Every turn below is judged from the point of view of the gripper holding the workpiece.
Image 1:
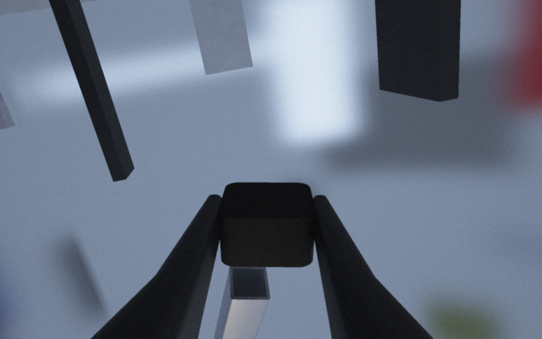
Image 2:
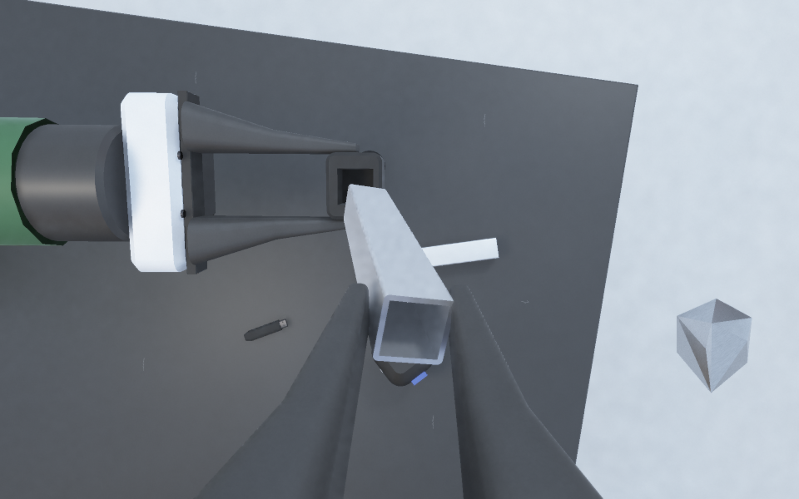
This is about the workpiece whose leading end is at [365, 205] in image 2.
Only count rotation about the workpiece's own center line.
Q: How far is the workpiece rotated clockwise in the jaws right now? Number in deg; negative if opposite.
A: +11
